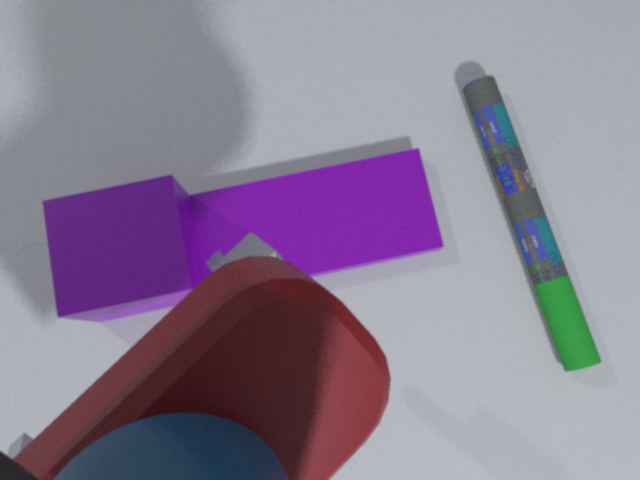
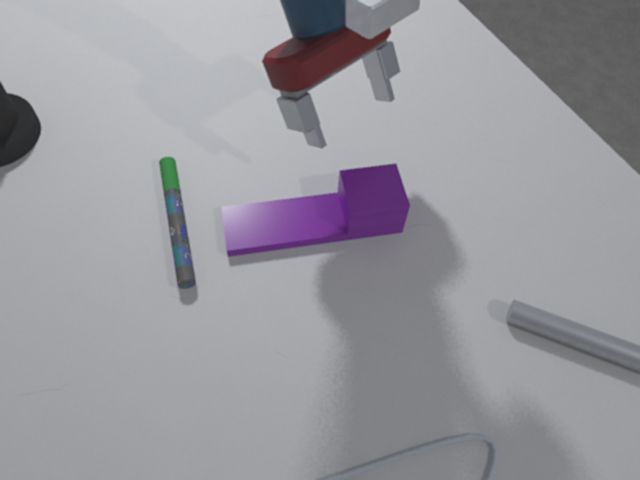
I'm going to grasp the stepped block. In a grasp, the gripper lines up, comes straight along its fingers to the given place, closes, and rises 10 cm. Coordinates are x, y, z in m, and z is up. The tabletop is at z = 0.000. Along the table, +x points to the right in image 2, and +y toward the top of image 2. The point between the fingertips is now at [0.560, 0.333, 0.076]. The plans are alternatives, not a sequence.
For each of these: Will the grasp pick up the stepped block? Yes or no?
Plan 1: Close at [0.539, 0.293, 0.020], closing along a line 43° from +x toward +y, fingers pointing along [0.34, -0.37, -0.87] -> No
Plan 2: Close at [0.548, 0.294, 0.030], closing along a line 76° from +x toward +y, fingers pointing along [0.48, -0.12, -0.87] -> No
